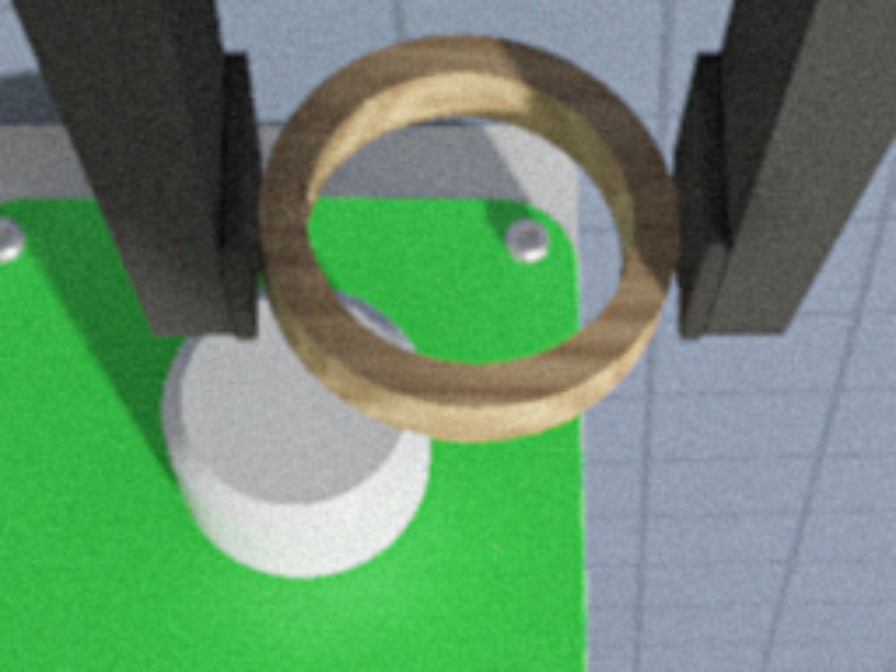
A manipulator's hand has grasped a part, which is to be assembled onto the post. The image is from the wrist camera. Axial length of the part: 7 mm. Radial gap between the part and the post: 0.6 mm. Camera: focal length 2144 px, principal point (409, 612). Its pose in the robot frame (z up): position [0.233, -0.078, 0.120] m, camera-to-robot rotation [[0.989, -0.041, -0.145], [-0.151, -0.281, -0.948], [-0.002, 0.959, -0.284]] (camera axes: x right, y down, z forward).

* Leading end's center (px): (463, 254)
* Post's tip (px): (295, 398)
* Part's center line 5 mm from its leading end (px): (469, 225)
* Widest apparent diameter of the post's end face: 228 px
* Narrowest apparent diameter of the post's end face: 210 px
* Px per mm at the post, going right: 10.4
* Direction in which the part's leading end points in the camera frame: [-0.07, 0.33, 0.94]
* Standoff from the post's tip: 24.5 mm
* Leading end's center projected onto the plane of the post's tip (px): (457, 367)
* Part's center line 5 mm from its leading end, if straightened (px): (465, 228)
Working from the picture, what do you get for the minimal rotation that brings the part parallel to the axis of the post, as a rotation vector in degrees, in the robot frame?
[3, 0, 4]
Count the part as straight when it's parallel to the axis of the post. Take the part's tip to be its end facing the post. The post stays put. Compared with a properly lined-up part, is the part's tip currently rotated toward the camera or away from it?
The tip is rotated 2° toward the camera.
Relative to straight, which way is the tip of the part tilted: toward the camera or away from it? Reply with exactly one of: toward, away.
toward
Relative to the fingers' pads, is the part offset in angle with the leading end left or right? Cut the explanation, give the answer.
Left
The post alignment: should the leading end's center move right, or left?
Left
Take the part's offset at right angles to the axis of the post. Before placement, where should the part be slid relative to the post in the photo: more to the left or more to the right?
It should be slid more to the left.
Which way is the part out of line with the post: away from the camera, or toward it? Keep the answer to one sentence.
It is out of line away from the camera.
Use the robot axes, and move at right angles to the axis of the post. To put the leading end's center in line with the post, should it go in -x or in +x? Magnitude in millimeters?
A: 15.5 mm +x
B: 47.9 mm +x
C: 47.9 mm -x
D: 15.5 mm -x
D
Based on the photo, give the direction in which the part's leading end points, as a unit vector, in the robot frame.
[-0.22, -0.98, 0.05]
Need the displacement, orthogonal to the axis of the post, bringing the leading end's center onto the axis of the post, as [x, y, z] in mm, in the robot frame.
[-15.5, 2.4, 3.3]
